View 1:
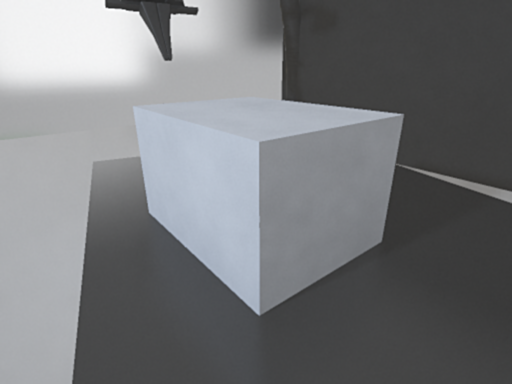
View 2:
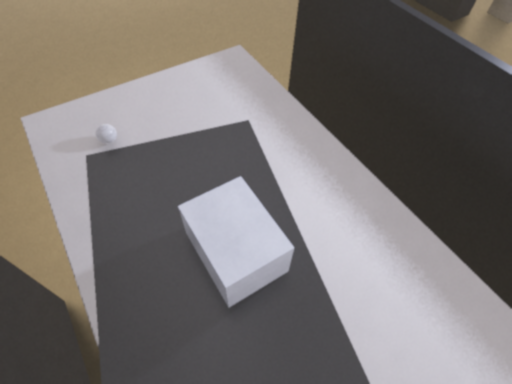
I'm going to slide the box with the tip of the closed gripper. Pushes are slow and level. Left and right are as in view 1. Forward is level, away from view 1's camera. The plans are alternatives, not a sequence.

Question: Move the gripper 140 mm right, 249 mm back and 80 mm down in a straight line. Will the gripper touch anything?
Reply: Yes.

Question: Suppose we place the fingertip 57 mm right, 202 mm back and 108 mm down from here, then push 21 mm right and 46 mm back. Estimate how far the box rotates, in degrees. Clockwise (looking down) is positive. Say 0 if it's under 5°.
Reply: -6

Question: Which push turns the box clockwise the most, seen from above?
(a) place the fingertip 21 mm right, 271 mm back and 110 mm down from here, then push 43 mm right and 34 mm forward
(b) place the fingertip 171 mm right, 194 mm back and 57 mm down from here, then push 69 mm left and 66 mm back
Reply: (a)

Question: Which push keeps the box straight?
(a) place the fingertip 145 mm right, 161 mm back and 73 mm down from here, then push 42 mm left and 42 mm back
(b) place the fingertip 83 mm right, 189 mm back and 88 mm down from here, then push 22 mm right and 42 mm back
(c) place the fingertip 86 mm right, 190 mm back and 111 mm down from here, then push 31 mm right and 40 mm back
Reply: (b)
